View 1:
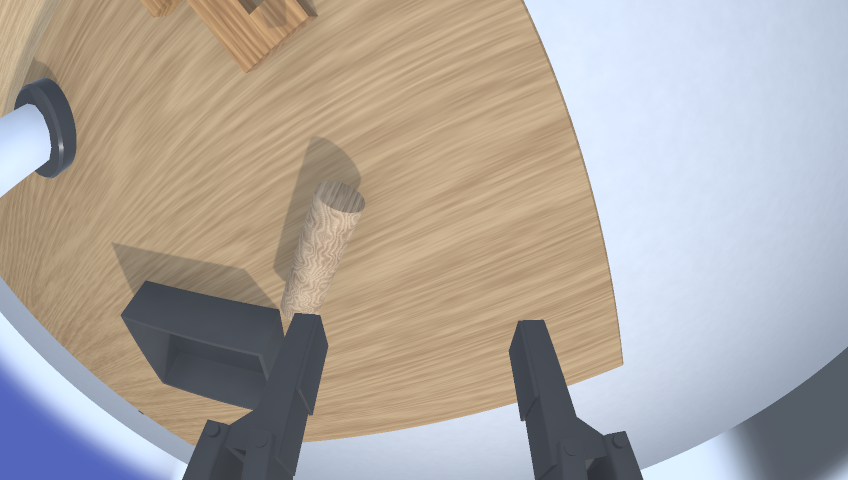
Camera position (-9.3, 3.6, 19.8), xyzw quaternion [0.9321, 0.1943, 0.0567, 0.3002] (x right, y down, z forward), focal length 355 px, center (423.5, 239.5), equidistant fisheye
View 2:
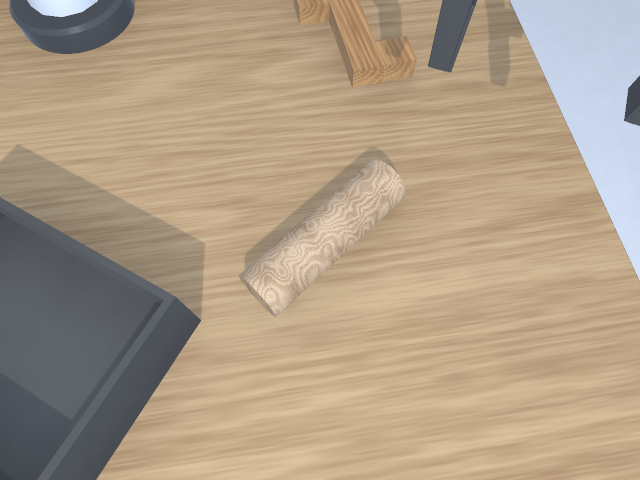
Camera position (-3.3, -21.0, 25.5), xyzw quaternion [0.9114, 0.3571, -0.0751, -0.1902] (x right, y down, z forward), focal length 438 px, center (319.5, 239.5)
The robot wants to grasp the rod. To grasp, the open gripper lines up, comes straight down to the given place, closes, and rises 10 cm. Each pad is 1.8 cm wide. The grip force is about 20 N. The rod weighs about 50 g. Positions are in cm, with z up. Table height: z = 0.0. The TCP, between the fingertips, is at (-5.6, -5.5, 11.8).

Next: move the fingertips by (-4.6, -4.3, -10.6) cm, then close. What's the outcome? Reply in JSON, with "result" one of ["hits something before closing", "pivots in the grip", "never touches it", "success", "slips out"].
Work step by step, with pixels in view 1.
Open fingertips: (281, 222) and (382, 224)
Their height above the table: 1.2 cm
Way in: clear.
The fingers overlap it by 1.9 cm from their tips.
Width at the pads: 4.1 cm
Once gripped, the pads press on it about 5° from head-on.
Weight: about 50 g
Center of mass: (316, 259), 3.1 cm horizontally from the middle of where it's gripped
The pads can hold that.
Answer: {"result": "success"}

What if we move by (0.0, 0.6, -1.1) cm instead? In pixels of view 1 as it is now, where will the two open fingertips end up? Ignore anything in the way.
(334, 298) and (516, 303)

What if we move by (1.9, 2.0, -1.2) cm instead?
(395, 288) and (575, 290)

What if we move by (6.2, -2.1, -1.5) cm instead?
(451, 367) and (584, 362)

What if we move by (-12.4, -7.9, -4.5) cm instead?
(138, 279) and (220, 288)

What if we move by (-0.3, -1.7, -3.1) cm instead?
(324, 297) and (474, 302)

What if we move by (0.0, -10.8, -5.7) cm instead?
(310, 357) and (408, 363)

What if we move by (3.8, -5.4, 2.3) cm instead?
(374, 456) and (520, 455)

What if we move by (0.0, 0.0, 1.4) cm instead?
(316, 363) and (519, 368)
